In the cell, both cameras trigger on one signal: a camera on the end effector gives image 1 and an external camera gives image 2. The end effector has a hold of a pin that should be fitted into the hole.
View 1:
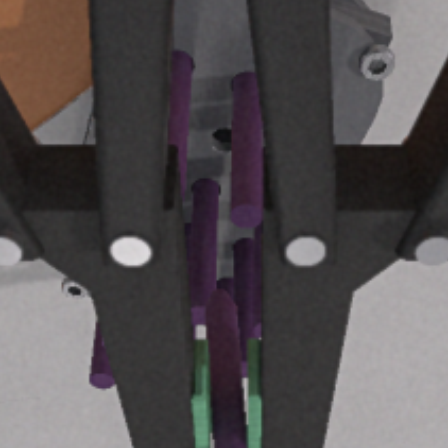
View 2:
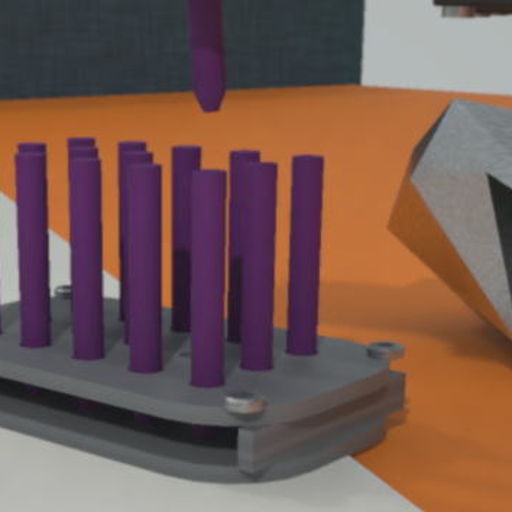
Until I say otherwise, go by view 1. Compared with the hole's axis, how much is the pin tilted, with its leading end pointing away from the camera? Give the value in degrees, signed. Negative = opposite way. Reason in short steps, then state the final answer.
Leading end at [219, 293]
30 mm back along its center line: [230, 439]
If it were straight, that would be at [215, 435]
The difference has a component of 4.9 px away from the camera
At about 3.35 px/mm, that's 4.9 / 3.35 = 1.5 mm
Its back end leans asin(1.5 / 30) = 3° that way, so its leading end points towards the camera
Answer: -3
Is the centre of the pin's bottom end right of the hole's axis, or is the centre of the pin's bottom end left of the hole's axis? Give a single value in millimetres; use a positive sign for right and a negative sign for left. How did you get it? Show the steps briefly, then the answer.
Leading end at [219, 293], hole at [225, 140]
Gap along the axis ≈ 43.9 mm
Pushed straight in, it lands at [223, 131]
Its miss has a component of 2.0 px left
Scale that way ≈ 4.87 px/mm
Offset = 2.0 / 4.87 = 0.4 mm
Answer: -0.4
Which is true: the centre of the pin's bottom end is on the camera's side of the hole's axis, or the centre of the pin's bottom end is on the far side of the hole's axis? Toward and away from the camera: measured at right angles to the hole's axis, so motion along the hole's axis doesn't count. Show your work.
View 1: leading end at [219, 293], hole at [225, 140]
View 2: leading end at [211, 111], hole at [195, 353]
Let g be the gap along the axis, d the offset away from view 1's camera, and s the offset to the right in view 1
s ≈ -0.4 mm
In view 1 it looks 26.1 mm out along the axis: 0.64 g + 0.77 d = 26.1
In view 2 it looks 42.4 mm out along the axis: 0.97 g + 0.1 d - 0.23 s = 42.4
Solving: g = 43.9 mm, d = -2.6 mm
Answer: camera's side
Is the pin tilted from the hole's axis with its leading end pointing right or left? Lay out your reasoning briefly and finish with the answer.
Leading end at [219, 293]
30 mm back along its center line: [230, 439]
If it were straight, that would be at [215, 435]
The difference has a component of 15.2 px right
At about 6.2 px/mm, that's 15.2 / 6.2 = 2.5 mm
Its back end leans asin(2.5 / 30) = 5° that way, so its leading end points left
Answer: left
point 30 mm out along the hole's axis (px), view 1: [222, 246]
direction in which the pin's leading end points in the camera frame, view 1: [-0.08, -0.86, 0.50]
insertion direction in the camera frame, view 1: [0.00, -0.83, 0.55]
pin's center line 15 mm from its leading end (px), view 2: [205, 22]
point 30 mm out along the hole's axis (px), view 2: [196, 191]
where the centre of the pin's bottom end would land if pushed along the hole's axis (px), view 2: [208, 354]
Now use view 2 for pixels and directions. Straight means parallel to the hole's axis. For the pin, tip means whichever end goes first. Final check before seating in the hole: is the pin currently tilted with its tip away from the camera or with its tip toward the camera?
It is tilted with its tip 3° away from the camera.
